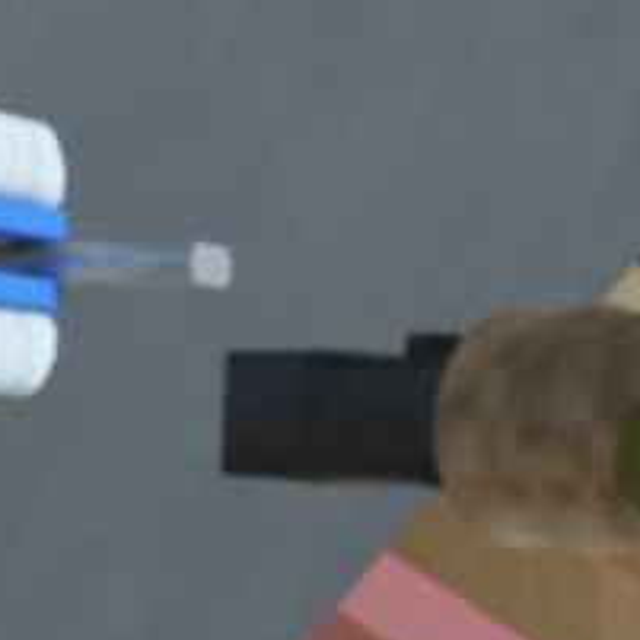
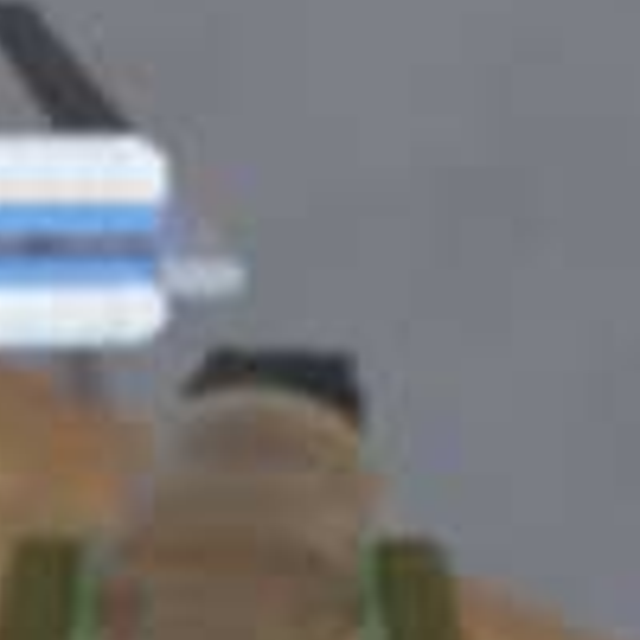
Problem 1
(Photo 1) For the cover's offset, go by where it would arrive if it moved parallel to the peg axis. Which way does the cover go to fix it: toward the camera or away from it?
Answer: Toward the camera, 6.0 mm.
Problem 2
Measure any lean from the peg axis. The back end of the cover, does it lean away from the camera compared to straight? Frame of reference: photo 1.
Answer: No
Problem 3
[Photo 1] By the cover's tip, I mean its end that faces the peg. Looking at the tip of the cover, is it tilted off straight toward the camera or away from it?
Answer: Away
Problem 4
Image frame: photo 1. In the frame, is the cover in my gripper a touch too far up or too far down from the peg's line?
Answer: down
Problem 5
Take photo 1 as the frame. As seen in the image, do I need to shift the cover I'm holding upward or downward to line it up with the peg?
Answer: upward
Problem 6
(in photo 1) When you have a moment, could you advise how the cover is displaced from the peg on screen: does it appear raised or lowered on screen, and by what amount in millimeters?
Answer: Lowered, 10.6 mm
